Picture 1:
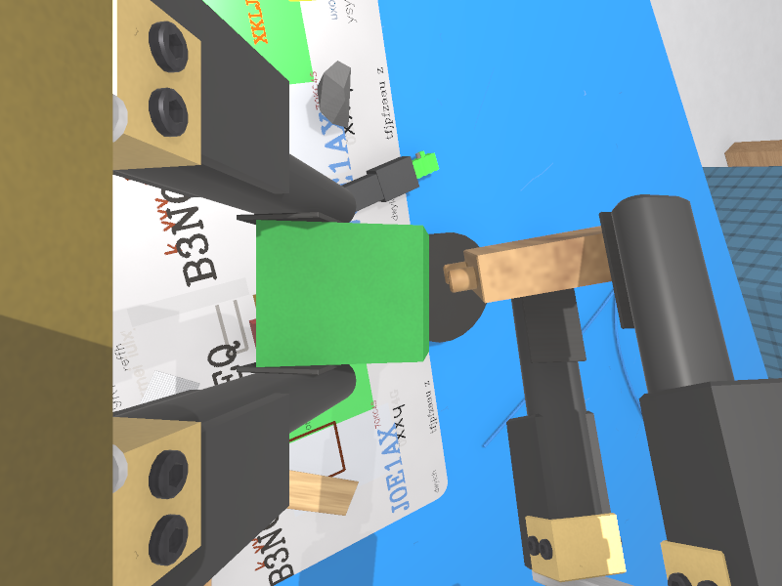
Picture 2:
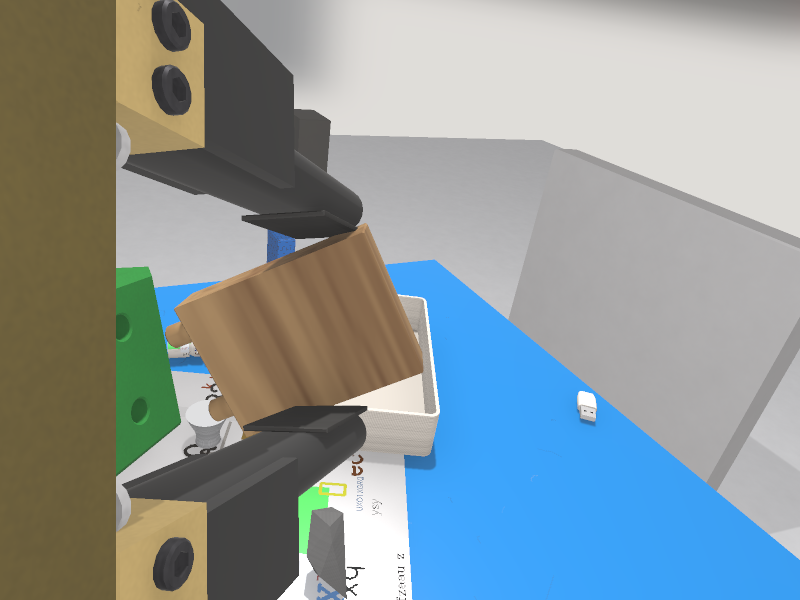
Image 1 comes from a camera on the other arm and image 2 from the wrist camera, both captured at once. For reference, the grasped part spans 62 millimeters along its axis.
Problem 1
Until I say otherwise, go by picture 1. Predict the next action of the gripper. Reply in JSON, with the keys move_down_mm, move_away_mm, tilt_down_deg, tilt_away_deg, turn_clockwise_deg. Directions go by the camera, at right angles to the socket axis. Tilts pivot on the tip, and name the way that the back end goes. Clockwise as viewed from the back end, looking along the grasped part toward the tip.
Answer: {"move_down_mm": 6.0, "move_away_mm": -4.2, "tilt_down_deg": 10, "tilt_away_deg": 17, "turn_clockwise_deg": 5}
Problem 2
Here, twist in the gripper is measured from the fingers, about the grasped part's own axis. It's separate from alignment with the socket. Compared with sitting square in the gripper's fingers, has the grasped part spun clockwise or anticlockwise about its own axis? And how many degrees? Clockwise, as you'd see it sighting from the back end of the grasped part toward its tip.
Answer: 22° anticlockwise
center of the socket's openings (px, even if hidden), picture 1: (405, 297)
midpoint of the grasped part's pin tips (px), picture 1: (446, 278)
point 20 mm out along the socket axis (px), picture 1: (468, 297)
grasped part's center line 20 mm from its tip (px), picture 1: (510, 266)
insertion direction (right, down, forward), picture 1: [-0.97, 0.00, -0.24]
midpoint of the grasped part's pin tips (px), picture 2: (193, 375)
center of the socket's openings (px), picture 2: (131, 369)
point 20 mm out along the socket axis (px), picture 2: (196, 370)
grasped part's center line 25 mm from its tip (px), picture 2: (272, 344)
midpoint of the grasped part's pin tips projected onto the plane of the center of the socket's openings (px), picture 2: (148, 375)
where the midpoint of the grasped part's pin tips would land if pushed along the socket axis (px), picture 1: (401, 277)
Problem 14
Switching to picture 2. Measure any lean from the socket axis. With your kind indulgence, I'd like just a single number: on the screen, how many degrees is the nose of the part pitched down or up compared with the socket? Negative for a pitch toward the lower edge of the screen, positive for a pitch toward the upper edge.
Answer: -20°
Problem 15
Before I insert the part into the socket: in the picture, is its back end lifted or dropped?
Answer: Lifted
